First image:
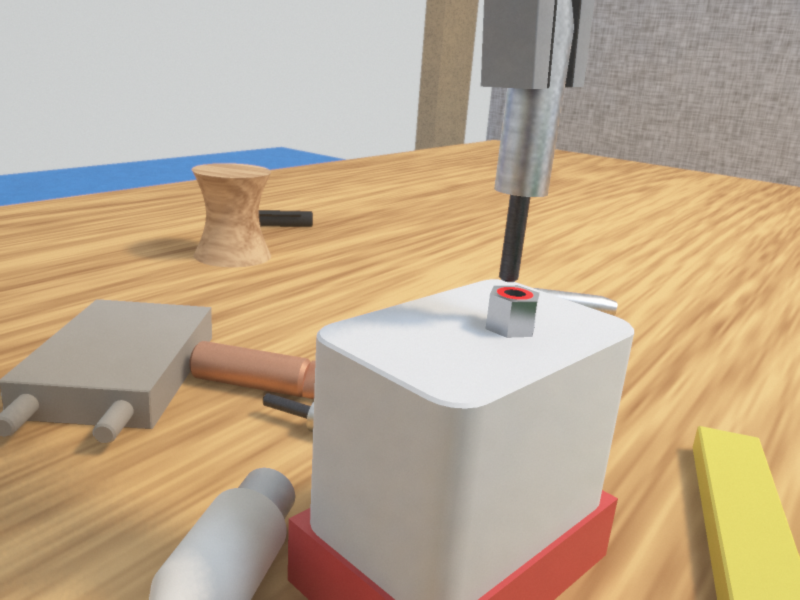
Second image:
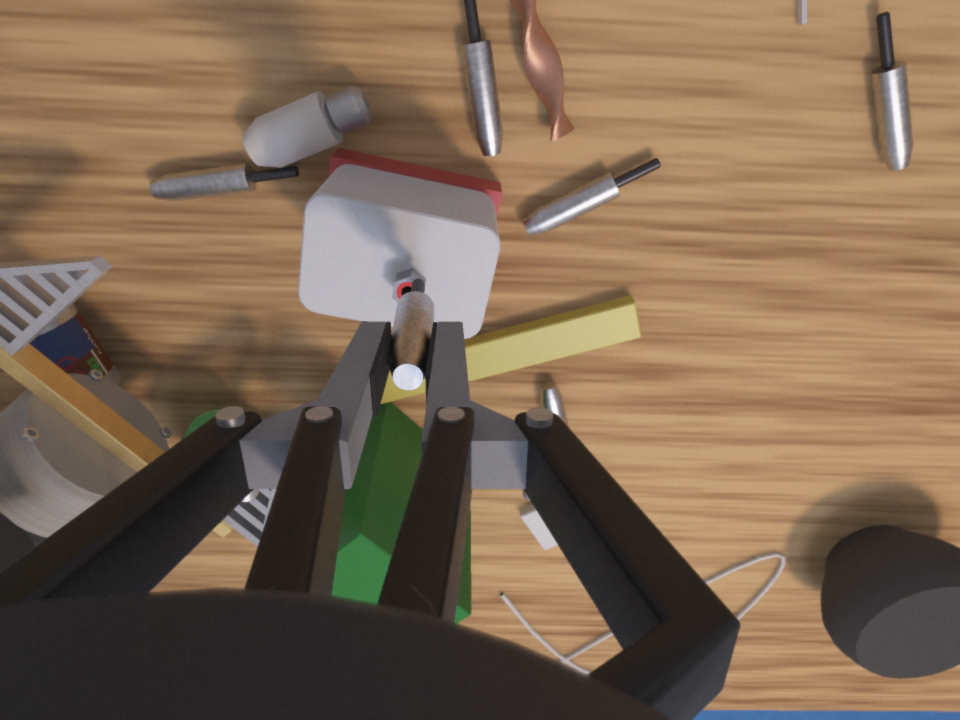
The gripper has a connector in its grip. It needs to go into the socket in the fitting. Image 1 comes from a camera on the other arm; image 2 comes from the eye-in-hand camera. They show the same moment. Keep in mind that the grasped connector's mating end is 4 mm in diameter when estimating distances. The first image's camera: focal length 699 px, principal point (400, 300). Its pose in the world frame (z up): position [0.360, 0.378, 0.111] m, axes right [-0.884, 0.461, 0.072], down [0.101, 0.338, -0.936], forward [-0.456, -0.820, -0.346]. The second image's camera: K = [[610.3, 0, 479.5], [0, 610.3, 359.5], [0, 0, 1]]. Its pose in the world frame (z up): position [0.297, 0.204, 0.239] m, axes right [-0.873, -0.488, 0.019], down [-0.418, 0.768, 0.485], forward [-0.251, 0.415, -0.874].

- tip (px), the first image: (508, 280)
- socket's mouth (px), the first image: (515, 293)
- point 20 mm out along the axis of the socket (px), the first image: (528, 192)
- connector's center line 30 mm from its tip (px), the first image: (529, 128)
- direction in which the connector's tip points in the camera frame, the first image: [-0.09, 0.94, 0.33]
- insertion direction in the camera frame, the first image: [-0.07, 0.94, 0.35]
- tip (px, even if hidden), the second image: (418, 284)
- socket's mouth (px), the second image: (408, 292)
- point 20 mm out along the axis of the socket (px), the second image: (402, 320)
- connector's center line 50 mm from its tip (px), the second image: (409, 366)
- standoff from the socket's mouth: 1 mm
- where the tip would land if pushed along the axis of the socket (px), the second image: (418, 282)
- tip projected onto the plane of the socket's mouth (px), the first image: (507, 285)
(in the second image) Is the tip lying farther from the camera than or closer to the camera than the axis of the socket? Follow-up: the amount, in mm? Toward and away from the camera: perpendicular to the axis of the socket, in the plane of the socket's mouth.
closer, 4 mm
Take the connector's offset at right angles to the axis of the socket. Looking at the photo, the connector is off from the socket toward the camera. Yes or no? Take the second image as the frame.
Yes
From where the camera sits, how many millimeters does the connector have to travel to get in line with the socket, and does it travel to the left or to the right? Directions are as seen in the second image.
3 mm, to the left
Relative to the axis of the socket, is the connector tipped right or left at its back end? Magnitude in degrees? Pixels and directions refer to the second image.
right, 1°
